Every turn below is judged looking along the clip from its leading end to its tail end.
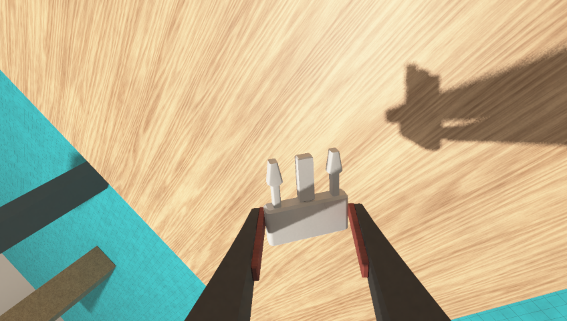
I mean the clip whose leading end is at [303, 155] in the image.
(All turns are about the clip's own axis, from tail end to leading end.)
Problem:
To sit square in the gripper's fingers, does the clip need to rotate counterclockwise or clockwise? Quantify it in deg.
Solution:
17 degrees clockwise
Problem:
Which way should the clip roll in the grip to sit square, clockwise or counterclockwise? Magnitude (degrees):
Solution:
17 degrees clockwise
